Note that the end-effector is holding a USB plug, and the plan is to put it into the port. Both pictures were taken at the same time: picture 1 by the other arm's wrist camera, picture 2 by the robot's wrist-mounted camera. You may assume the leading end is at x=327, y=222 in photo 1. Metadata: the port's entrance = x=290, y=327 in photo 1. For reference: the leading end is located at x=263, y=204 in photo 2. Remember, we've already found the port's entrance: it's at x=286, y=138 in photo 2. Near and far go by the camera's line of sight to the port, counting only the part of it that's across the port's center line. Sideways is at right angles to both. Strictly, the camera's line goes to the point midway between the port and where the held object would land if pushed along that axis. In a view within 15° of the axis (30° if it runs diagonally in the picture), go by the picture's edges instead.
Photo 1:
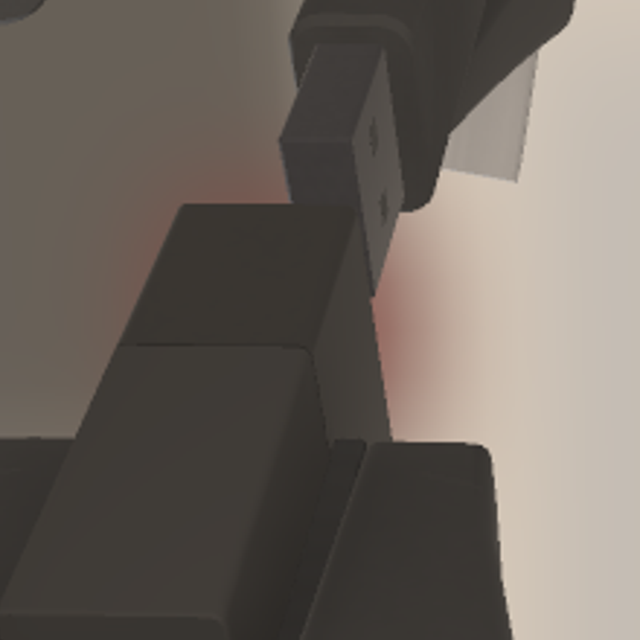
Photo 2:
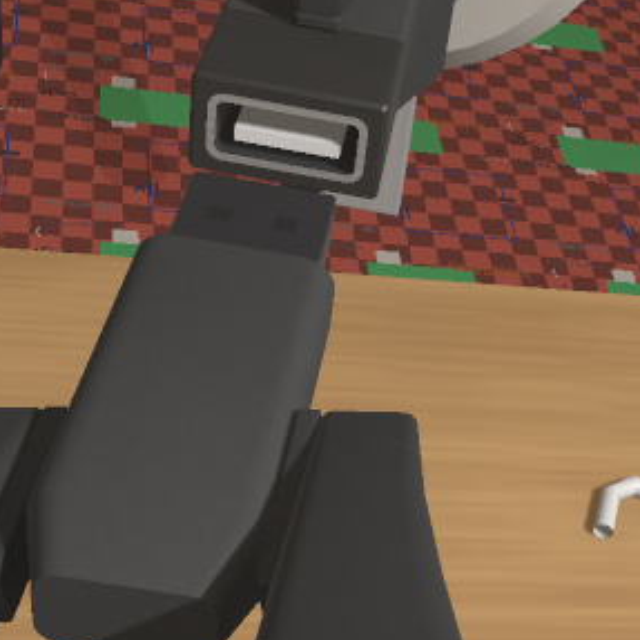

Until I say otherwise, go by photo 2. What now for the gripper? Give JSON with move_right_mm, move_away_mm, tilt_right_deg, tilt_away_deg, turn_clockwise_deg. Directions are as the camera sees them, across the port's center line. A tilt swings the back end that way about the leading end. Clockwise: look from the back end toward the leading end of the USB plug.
{"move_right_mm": 0.1, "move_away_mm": -0.1, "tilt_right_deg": 0, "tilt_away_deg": 0, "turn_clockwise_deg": 0}

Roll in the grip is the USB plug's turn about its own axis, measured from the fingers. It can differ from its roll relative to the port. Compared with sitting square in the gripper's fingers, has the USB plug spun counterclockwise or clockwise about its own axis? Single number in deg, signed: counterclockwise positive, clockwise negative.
-12
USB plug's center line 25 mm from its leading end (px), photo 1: x=393, y=27
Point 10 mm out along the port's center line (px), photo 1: x=324, y=230
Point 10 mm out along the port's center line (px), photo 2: x=266, y=198
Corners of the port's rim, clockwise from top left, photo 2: x=216, y=99, x=360, y=126, x=353, y=176, x=213, y=151
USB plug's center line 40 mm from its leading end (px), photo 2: x=150, y=544
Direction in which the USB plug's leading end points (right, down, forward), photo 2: [0.04, -0.63, 0.77]
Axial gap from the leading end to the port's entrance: 10.8 mm
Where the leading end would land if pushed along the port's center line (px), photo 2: x=285, y=139
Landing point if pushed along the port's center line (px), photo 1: x=291, y=326
